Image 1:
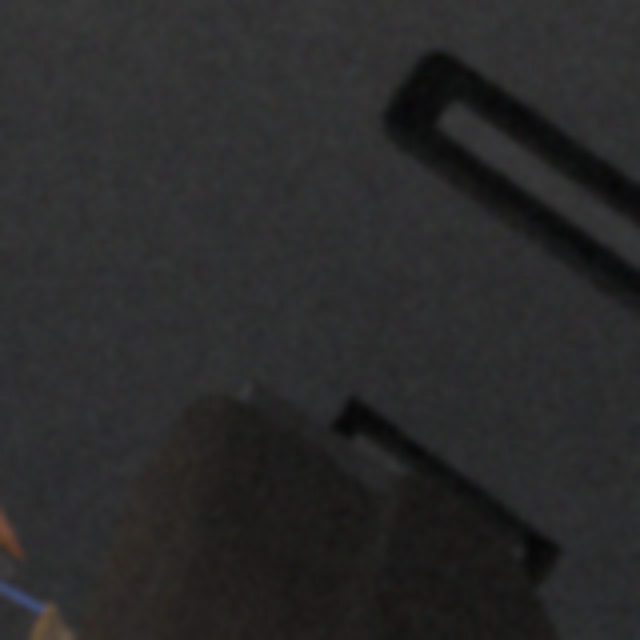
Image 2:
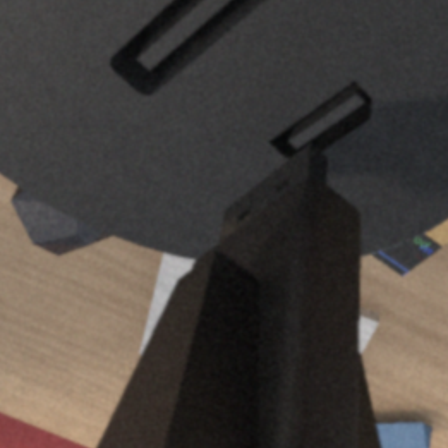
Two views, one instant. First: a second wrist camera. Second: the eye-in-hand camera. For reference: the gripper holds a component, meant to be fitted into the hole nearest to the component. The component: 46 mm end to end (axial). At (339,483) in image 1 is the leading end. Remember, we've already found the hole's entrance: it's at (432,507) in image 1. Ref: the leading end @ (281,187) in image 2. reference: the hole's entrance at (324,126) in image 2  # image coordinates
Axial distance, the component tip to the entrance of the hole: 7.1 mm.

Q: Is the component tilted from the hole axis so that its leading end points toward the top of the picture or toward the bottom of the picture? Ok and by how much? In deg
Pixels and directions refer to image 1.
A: up, 8°
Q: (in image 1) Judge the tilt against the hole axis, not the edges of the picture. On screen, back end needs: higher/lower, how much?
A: Higher, 8°
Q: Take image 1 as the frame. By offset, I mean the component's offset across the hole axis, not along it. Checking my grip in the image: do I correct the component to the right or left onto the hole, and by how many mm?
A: Right, 4.4 mm
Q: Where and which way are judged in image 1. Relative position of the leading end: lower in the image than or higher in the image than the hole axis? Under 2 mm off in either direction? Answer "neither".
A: higher
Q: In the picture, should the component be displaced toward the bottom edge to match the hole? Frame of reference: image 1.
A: Yes
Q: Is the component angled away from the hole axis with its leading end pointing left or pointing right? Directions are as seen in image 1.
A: left
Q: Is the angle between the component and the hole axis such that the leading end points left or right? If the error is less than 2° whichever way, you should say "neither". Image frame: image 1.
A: left
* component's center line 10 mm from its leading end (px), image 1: (328,565)
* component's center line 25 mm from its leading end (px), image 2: (261,358)
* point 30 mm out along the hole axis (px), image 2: (260,323)
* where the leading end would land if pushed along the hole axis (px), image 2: (294,148)
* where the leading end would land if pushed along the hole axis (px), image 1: (354,453)
